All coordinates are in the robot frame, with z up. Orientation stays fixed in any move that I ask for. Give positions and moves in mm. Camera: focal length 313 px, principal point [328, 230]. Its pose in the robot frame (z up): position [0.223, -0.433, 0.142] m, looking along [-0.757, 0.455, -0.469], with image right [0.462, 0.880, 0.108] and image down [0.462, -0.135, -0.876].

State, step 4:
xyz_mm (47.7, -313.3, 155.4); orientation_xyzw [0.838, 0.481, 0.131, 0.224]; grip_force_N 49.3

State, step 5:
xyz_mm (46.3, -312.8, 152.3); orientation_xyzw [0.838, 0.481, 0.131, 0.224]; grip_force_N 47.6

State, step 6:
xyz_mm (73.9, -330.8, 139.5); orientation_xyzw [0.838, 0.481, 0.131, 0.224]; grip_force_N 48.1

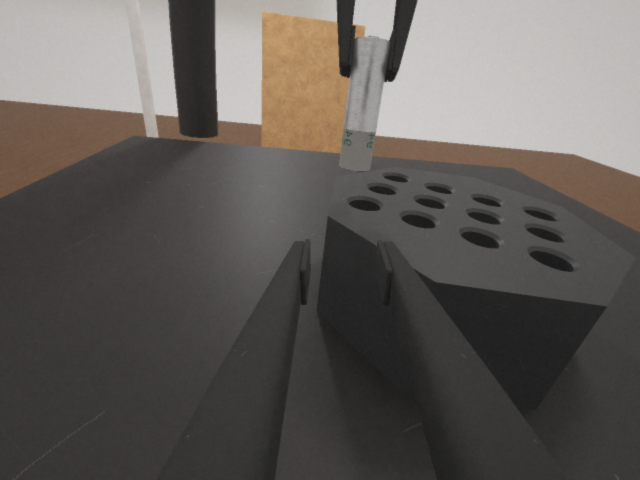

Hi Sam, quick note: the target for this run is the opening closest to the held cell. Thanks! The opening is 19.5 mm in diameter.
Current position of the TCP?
(73.9, -330.8, 139.5)

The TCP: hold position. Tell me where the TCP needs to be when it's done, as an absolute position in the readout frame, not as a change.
(73.9, -330.8, 139.5)
